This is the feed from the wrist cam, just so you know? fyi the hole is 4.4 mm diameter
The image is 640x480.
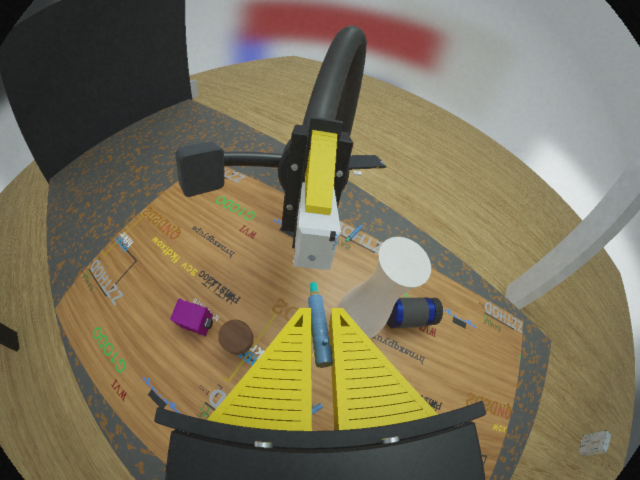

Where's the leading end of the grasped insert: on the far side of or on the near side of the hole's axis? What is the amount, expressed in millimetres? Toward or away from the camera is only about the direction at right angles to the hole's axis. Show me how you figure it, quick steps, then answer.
Tip at (313, 284), hole at (311, 257)
Gap along the axis ≈ 16.7 mm
Pushed straight in, it lands at (313, 260)
Its miss has a component of 2.2 px to the far side
Scale that way ≈ 1.36 px/mm
Offset = 2.2 / 1.36 = 1.6 mm
Answer: Far side, 1.6 mm

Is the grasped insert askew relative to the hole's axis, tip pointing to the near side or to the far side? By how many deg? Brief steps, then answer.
Tip at (313, 284)
30 mm back along its center line: (320, 340)
If it were straight, that would be at (313, 340)
The difference has a component of 0.2 px to the near side
At about 1.07 px/mm, that's 0.2 / 1.07 = 0.2 mm
Its tail end leans asin(0.2 / 30) = 0° that way
Answer: 0 degrees

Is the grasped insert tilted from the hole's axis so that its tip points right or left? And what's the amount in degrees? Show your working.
Tip at (313, 284)
30 mm back along its center line: (320, 340)
If it were straight, that would be at (313, 340)
The difference has a component of 7.1 px right
At about 2.49 px/mm, that's 7.1 / 2.49 = 2.9 mm
Its tail end leans asin(2.9 / 30) = 6° that way, so its tip points left
Answer: Left, 6 degrees
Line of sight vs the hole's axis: 44 degrees
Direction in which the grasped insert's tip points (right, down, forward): [-0.12, -0.65, 0.75]
